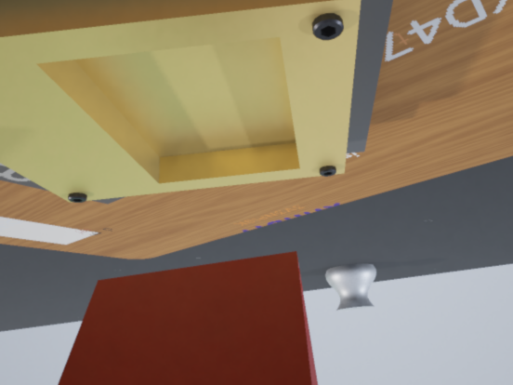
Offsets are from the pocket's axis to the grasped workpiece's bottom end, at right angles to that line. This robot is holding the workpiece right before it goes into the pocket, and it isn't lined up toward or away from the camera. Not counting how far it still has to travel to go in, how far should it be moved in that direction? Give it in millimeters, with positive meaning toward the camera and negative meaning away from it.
+17.3 mm
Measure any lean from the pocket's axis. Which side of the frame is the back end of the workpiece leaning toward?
Left
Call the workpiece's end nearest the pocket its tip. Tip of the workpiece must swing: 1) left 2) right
1
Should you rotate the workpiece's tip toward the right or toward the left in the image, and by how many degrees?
Toward the left, 5°
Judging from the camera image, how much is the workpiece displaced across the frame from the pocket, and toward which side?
4.8 mm toward the right
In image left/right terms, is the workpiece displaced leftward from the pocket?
No
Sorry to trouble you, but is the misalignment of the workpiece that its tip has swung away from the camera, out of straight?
Yes
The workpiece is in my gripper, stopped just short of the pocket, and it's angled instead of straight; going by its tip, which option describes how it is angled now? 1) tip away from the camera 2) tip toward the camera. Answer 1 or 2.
1
